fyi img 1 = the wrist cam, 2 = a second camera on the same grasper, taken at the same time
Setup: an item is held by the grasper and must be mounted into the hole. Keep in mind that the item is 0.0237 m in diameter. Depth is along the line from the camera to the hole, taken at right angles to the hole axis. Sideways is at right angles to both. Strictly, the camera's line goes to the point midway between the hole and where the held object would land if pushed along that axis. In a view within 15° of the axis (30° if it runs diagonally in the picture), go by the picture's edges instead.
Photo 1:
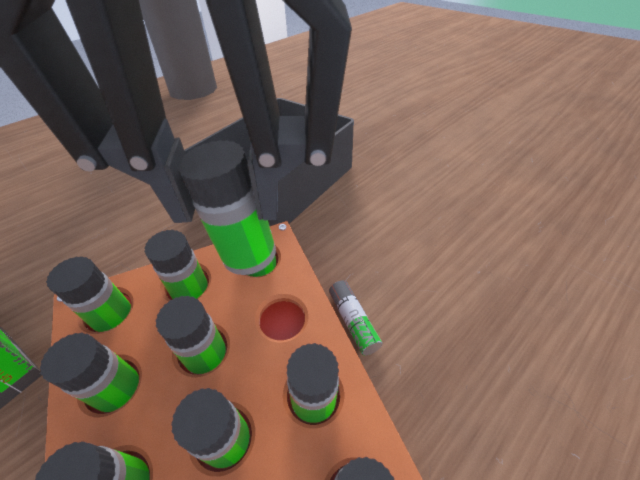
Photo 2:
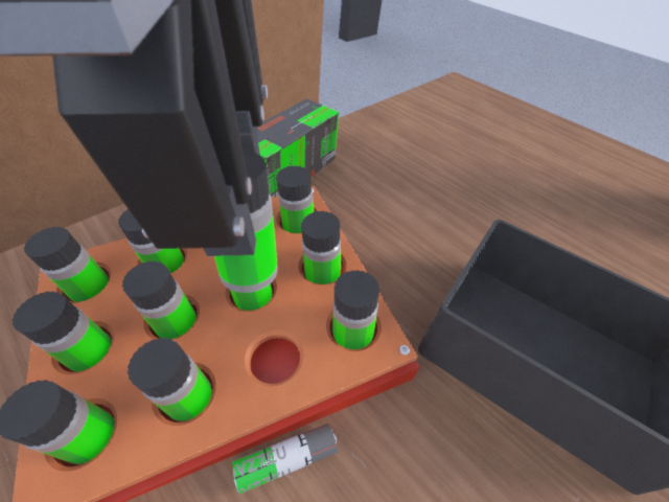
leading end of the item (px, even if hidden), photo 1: (250, 256)
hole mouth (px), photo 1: (281, 316)
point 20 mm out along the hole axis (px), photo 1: (278, 299)
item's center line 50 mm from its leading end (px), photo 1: (212, 161)
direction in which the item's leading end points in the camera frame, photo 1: [0.11, 0.67, 0.74]
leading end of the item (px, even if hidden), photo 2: (249, 273)
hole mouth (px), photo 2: (274, 356)
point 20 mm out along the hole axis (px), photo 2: (268, 340)
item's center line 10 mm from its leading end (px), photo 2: (246, 256)
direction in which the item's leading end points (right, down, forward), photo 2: [-0.05, 0.72, 0.69]
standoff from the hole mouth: 64 mm
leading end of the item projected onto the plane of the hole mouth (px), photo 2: (270, 342)
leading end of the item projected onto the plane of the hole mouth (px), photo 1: (266, 321)

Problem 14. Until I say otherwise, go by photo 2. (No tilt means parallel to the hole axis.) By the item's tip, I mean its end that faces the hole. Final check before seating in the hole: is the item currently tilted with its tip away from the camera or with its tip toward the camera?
It is tilted with its tip 5° toward the camera.

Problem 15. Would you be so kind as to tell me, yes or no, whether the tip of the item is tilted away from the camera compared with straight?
No

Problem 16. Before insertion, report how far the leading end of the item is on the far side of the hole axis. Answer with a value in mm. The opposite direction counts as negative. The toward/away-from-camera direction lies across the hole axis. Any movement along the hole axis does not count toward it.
9

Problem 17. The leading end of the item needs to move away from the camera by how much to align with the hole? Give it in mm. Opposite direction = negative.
-9

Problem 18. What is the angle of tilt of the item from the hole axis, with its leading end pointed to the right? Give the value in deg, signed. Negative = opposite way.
-5

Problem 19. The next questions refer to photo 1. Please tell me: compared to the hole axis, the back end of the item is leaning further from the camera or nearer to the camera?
further

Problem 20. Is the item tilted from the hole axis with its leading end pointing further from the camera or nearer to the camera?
nearer
